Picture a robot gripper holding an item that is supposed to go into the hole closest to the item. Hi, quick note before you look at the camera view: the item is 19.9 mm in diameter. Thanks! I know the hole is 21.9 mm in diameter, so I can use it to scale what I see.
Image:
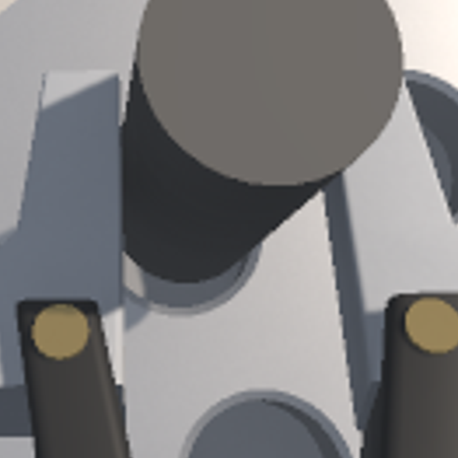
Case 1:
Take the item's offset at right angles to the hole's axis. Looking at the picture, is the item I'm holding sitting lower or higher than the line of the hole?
higher
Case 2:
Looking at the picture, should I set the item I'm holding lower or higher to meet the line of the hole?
lower
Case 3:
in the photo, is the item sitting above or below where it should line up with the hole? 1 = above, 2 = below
1
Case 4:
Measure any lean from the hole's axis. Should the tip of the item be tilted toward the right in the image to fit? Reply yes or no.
yes
